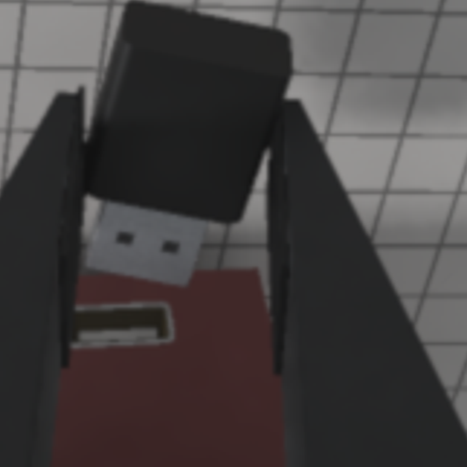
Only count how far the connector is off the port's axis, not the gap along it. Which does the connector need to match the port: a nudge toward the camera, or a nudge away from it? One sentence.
It needs a nudge away from the camera.
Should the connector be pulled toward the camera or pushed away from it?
pushed
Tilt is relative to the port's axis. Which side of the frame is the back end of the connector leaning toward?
Right
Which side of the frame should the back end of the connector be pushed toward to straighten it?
Left
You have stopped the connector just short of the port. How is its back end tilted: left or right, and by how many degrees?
Right, 9°
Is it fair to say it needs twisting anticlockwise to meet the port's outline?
Yes
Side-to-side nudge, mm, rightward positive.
-1.6 mm
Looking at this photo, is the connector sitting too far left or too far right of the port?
It's sitting too far right.
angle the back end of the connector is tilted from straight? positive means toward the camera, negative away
-3°
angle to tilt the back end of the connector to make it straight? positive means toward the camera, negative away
+3°
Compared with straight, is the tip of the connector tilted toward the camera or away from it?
The tip is tilted 3° toward the camera.
